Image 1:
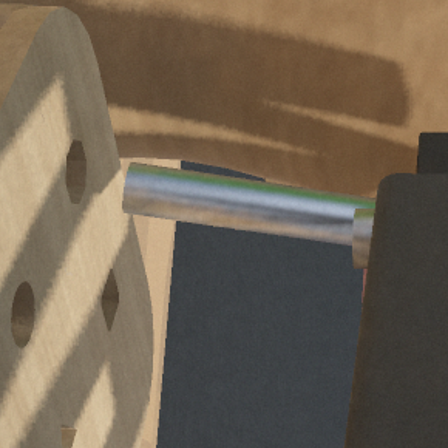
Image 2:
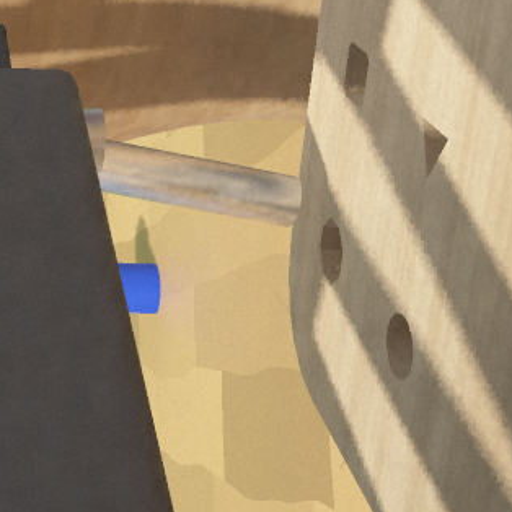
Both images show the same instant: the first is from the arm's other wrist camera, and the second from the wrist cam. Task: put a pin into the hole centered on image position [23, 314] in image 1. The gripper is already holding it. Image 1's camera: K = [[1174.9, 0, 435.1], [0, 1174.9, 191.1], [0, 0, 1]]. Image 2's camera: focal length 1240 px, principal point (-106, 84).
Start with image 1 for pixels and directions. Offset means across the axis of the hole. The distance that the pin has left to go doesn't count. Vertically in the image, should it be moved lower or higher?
Lower
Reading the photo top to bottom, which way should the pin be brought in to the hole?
Toward the bottom
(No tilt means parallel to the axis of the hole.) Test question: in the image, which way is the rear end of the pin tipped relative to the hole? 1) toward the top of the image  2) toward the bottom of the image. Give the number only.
2
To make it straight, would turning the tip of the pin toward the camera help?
No
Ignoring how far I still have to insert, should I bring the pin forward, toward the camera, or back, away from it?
I should bring it forward.
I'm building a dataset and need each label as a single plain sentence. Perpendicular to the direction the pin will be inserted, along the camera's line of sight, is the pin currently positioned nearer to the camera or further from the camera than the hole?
It is positioned further from the camera.
